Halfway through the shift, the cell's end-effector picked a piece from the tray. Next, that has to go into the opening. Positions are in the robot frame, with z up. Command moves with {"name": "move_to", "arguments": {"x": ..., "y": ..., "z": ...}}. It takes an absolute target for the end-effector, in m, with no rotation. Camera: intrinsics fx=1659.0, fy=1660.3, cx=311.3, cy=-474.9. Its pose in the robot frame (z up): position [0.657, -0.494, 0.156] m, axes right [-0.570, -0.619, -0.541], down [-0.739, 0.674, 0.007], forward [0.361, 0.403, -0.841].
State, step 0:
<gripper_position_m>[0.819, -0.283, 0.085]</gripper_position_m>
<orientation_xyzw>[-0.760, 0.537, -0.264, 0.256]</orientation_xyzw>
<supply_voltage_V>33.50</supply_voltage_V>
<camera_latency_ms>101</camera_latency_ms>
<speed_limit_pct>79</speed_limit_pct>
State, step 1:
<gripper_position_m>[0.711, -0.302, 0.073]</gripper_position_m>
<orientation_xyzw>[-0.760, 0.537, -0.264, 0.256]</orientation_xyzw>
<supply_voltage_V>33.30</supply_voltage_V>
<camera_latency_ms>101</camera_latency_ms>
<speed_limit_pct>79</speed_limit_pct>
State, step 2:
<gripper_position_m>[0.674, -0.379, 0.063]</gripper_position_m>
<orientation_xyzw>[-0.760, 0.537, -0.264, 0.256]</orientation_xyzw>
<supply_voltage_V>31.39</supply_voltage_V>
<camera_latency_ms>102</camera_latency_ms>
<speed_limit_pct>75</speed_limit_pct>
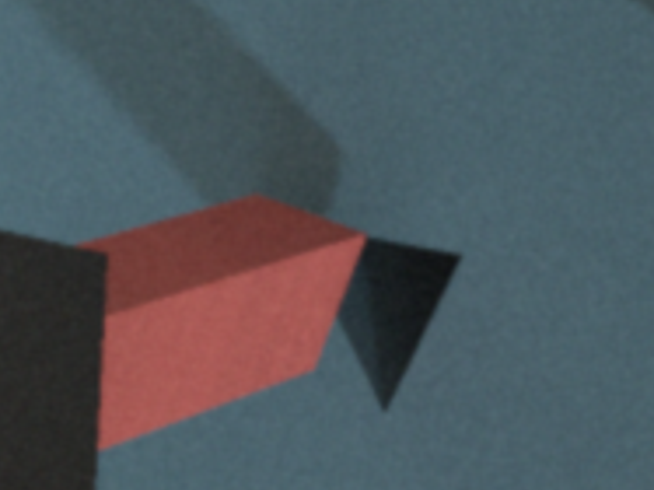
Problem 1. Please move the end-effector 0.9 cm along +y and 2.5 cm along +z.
{"name": "move_to", "arguments": {"x": 0.674, "y": -0.370, "z": 0.088}}

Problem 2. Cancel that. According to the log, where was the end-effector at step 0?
[0.819, -0.283, 0.085]

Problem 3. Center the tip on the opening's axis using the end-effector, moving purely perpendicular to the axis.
{"name": "move_to", "arguments": {"x": 0.669, "y": -0.381, "z": 0.063}}
